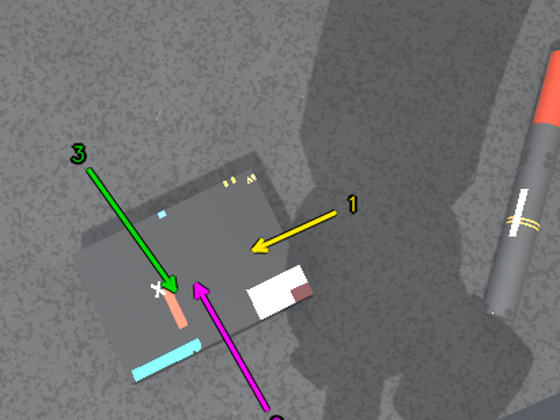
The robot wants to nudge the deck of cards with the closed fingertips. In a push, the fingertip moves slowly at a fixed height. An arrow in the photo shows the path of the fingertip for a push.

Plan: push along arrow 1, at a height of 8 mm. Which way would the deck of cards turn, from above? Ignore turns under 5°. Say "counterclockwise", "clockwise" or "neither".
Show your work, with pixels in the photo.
The push goes from (334, 212) to (254, 249).
In the photo, it goes mostly left.
The center of mass is at (194, 276).
The push's line passes through the center of mass.
Pushing left, through the center of mass, slides it with almost no turn.
Answer: neither
